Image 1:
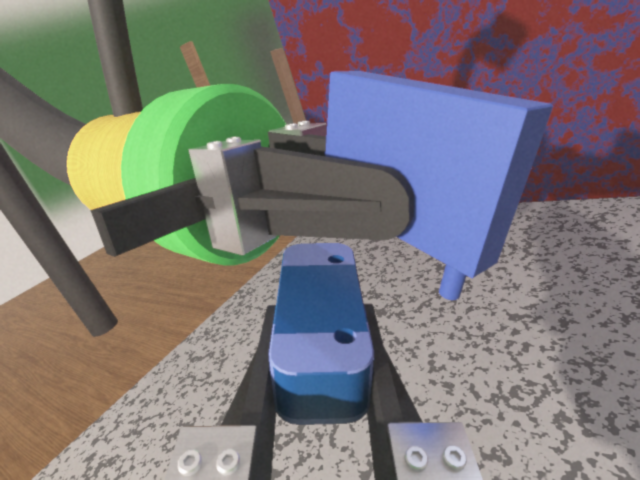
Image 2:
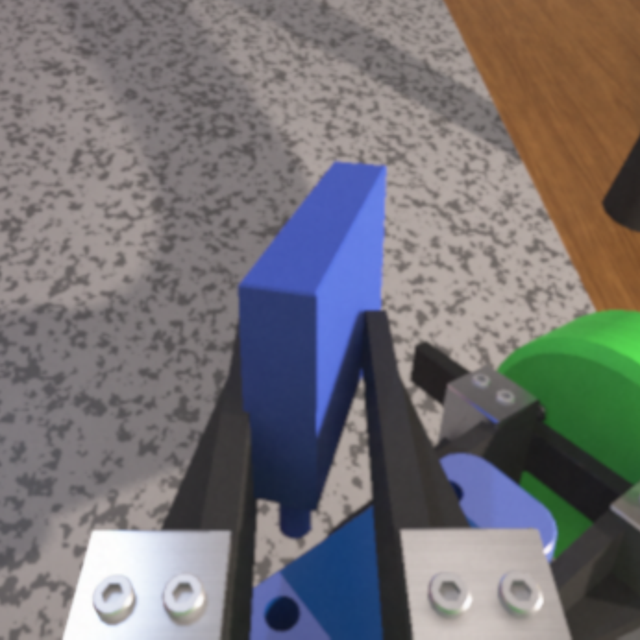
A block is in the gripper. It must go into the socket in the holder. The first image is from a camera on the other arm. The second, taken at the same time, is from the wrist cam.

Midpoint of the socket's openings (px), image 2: [372, 547]
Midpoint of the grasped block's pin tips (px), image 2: [325, 445]
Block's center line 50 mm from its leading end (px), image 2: [327, 227]
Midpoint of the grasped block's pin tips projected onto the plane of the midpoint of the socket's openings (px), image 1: [388, 292]
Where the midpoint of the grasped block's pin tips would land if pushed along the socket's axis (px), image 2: [325, 489]
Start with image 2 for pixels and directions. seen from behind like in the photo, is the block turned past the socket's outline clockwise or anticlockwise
anticlockwise
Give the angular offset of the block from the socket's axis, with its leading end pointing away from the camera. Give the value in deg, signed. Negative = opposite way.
-5
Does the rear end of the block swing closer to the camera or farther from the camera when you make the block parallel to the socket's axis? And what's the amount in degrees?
Closer, 5°
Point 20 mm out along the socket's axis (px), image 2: [376, 475]
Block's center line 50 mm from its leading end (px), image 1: [420, 97]
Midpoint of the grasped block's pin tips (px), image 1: [391, 259]
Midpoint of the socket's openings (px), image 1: [339, 291]
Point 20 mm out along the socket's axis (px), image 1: [340, 240]
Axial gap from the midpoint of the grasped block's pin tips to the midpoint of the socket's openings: 13.0 mm
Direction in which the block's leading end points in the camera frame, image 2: [0.00, 0.93, 0.36]
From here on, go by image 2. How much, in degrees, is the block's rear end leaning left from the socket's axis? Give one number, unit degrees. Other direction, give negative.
0
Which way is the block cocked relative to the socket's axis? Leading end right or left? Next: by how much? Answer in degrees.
0°
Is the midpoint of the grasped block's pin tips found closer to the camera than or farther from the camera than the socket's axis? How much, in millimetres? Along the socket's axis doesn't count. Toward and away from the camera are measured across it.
Farther, 13.2 mm
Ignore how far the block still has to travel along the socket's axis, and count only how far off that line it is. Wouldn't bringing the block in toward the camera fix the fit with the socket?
Yes
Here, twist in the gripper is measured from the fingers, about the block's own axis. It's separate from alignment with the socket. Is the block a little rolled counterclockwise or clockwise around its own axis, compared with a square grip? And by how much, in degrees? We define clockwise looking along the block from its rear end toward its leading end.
Clockwise, 16°
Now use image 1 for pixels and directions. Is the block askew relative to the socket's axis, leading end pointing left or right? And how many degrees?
Left, 4°
